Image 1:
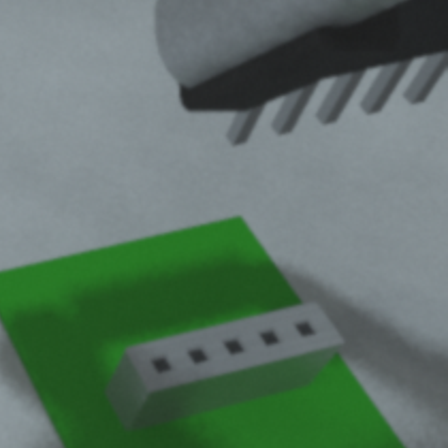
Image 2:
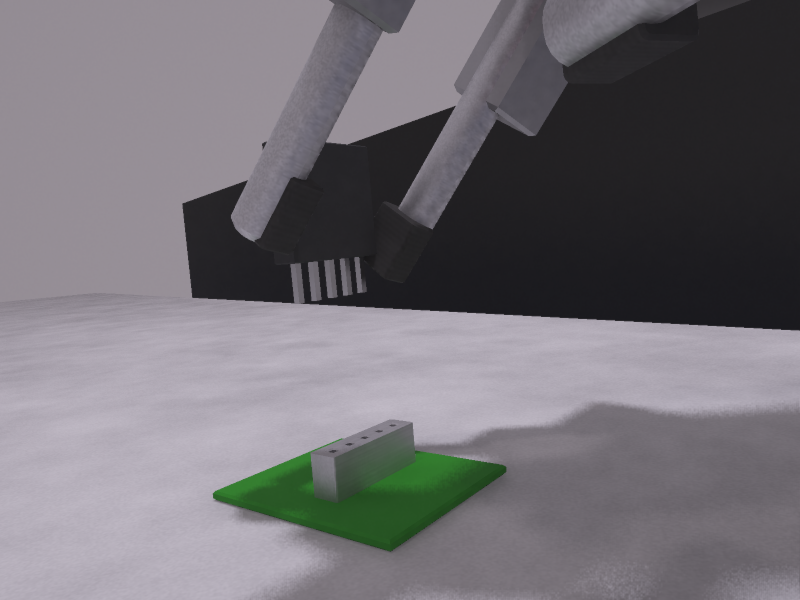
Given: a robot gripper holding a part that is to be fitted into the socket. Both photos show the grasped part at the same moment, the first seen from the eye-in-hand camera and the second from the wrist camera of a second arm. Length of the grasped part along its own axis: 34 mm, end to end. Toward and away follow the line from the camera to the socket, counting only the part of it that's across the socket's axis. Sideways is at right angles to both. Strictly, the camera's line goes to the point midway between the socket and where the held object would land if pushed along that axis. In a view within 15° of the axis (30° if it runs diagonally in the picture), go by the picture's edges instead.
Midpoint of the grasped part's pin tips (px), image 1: [325, 118]
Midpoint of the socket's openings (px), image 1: [234, 345]
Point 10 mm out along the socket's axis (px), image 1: [268, 295]
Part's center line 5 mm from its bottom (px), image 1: [348, 78]
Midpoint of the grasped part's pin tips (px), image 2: [332, 297]
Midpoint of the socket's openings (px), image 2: [364, 436]
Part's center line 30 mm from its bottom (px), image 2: [319, 163]
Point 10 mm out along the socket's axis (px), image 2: [360, 392]
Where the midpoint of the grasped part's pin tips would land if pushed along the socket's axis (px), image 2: [344, 433]
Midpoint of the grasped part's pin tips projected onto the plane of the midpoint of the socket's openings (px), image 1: [211, 310]

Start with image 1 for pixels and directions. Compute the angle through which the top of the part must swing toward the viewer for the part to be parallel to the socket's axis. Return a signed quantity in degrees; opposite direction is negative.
-1

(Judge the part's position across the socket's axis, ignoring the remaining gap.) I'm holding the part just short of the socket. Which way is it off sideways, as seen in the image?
Left.

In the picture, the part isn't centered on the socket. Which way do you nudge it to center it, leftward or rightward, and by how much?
Rightward, 4.8 mm

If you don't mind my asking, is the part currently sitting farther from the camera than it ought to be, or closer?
farther

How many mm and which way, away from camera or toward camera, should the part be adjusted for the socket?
3.7 mm toward the camera.
